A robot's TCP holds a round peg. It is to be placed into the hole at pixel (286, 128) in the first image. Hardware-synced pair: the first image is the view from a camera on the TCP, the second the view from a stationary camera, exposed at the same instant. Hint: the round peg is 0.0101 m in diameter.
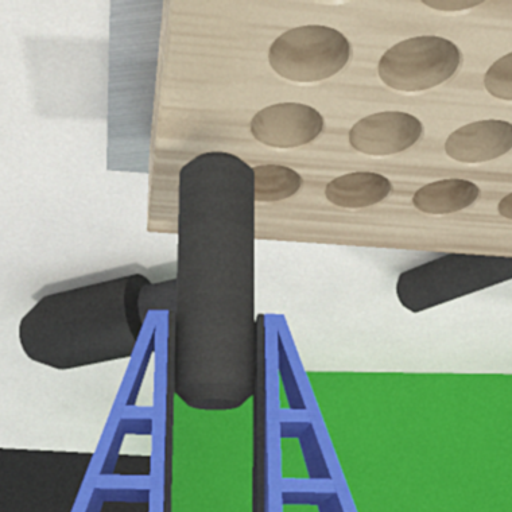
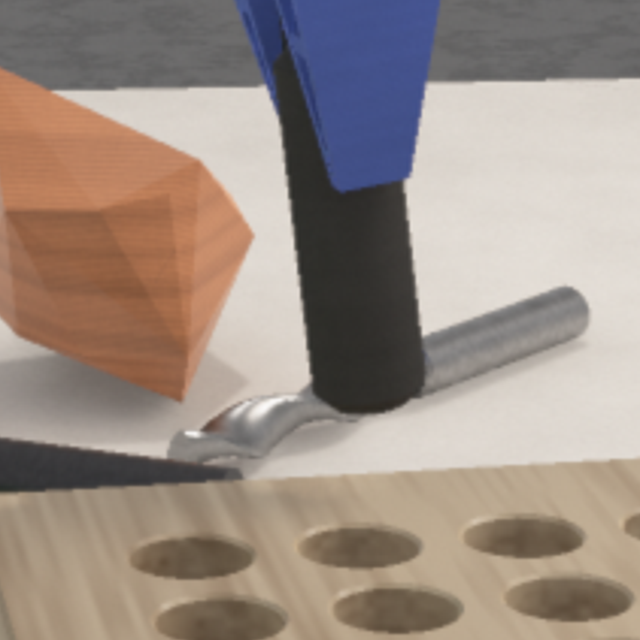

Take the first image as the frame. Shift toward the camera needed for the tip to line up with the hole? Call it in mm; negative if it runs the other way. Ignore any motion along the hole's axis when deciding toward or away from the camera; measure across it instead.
-4.9
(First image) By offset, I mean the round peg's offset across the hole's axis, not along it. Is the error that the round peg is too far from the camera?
No
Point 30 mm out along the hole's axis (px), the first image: (292, 318)
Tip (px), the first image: (217, 163)
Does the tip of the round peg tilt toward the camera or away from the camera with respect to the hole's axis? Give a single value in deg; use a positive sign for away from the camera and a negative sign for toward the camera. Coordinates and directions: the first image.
-7.7
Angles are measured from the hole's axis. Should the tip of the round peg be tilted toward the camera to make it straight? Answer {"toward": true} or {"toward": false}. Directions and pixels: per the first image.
{"toward": false}
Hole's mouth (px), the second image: (358, 545)
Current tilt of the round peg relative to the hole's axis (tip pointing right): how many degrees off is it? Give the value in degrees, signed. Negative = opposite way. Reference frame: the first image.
0.8
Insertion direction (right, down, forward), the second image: [-0.02, 0.99, 0.14]
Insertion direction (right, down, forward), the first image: [0.01, -0.93, 0.36]
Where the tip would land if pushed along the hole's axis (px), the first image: (217, 107)
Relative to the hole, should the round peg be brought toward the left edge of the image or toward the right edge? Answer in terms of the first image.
It should be brought toward the right edge.
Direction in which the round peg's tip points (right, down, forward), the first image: [0.01, -0.97, 0.23]
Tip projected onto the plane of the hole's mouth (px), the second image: (369, 501)
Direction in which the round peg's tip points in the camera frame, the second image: [0.11, 0.98, 0.18]
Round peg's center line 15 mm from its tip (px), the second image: (352, 239)
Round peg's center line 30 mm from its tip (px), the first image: (214, 381)
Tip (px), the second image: (371, 401)
